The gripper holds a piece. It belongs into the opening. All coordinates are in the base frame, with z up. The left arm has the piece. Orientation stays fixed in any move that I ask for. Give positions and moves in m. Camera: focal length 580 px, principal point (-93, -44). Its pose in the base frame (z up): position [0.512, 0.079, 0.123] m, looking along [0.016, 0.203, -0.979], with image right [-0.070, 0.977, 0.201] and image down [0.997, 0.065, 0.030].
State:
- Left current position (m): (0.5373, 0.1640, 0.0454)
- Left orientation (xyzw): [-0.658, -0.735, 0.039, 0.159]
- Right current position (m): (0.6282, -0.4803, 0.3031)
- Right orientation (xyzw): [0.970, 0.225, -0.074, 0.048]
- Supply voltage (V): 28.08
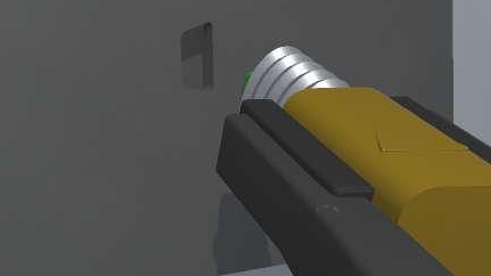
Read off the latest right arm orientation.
[0.970, 0.225, -0.074, 0.048]
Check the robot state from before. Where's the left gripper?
(0.5373, 0.1640, 0.0454)
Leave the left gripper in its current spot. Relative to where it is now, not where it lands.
(0.0000, 0.0000, 0.0000)
